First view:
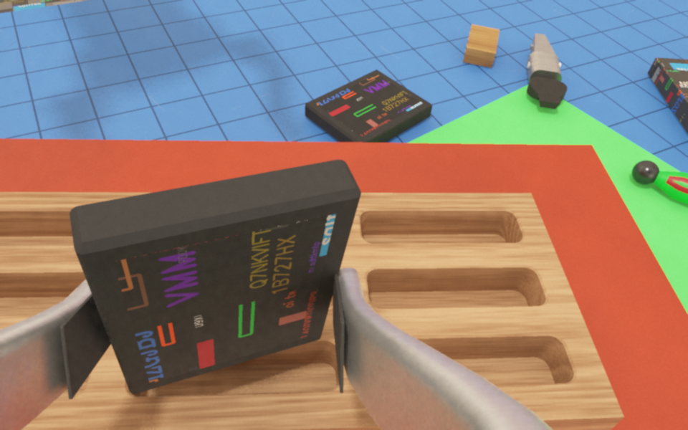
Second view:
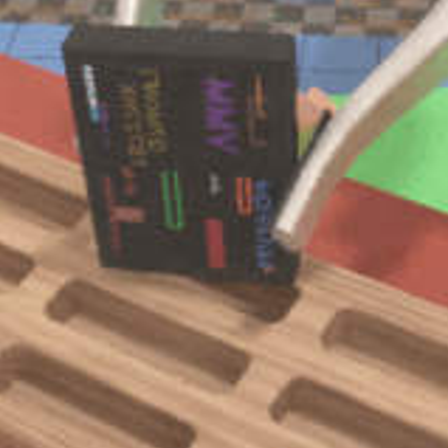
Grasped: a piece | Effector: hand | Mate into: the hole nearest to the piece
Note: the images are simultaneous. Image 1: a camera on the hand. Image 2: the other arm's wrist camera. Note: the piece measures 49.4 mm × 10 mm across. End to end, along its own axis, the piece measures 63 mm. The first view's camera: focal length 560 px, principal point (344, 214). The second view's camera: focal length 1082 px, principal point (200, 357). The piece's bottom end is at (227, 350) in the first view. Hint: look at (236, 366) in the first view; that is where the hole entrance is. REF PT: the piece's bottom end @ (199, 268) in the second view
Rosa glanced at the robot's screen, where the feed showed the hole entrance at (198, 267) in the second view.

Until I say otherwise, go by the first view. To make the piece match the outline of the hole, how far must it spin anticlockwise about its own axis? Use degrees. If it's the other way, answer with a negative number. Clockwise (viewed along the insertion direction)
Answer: -18
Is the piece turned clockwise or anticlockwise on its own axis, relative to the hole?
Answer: anticlockwise
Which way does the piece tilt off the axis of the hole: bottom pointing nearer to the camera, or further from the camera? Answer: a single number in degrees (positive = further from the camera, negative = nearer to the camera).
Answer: 6
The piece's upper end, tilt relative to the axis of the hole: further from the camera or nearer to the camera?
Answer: nearer
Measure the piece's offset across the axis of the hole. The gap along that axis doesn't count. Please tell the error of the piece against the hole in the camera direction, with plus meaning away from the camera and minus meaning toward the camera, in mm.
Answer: +3 mm
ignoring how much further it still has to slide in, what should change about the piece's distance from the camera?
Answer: make it closer
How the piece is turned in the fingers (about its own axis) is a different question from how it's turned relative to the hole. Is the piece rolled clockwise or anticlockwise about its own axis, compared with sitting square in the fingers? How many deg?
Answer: 19° anticlockwise
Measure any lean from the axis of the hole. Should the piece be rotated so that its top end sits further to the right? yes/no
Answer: no
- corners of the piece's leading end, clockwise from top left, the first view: (130, 363), (307, 314), (315, 337), (135, 390)
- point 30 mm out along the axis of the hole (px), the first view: (227, 301)
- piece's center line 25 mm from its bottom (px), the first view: (226, 303)
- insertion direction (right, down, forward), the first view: [-0.07, 0.68, 0.73]
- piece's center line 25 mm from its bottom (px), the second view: (191, 185)
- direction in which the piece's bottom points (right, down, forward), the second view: [0.08, 0.71, 0.70]
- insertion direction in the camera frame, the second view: [0.05, 0.62, 0.78]
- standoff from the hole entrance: 4 mm
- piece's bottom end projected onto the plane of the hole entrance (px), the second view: (200, 277)
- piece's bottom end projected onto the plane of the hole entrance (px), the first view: (228, 356)
